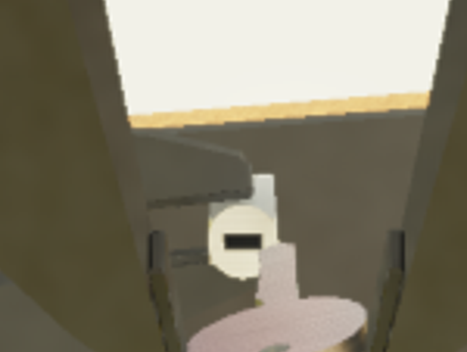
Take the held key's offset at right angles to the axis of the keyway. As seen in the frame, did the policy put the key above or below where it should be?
Above
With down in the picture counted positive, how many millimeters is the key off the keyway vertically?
-2 mm
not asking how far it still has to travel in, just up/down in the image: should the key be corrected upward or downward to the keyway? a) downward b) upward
a
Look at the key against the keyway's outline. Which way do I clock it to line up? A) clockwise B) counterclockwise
A
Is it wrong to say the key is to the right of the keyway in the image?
No
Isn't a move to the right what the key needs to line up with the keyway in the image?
No
